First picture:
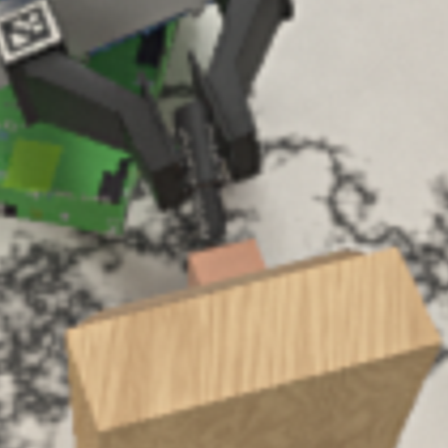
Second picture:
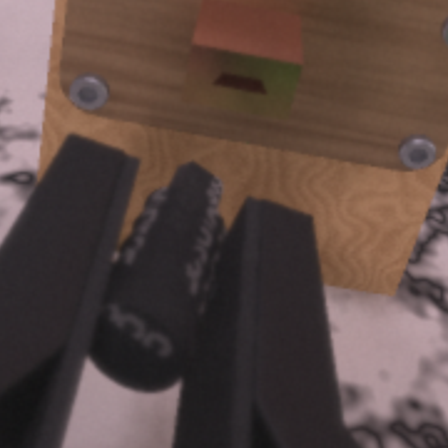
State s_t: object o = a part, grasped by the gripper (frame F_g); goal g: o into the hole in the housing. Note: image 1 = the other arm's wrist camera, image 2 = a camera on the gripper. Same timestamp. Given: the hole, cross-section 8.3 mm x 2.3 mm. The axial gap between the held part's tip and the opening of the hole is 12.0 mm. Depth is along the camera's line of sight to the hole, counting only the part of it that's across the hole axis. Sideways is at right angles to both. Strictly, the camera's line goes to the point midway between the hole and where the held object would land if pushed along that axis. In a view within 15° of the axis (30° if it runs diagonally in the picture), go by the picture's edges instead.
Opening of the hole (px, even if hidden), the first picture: (220, 260)
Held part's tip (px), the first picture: (213, 238)
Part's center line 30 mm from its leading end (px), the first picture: (193, 124)
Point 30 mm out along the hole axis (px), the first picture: (181, 164)
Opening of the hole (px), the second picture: (241, 83)
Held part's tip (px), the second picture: (204, 174)
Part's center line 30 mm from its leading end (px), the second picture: (145, 319)
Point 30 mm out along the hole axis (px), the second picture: (226, 242)
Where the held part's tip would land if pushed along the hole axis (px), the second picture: (212, 119)
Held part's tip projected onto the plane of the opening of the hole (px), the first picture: (229, 277)
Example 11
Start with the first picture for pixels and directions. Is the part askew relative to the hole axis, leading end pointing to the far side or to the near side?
Far side
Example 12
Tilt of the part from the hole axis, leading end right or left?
Left
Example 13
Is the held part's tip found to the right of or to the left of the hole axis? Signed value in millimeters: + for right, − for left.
0.5
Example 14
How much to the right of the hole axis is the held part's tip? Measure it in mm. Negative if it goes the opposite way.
0.5
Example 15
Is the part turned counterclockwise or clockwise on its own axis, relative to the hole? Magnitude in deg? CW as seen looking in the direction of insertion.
Clockwise, 22°
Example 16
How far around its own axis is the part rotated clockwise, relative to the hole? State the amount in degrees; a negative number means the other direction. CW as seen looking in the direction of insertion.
22
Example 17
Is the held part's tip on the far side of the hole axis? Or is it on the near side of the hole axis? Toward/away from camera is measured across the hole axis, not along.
Far side
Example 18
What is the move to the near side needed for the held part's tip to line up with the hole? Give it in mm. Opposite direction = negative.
7.5
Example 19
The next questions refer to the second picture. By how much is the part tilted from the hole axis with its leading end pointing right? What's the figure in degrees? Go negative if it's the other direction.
6
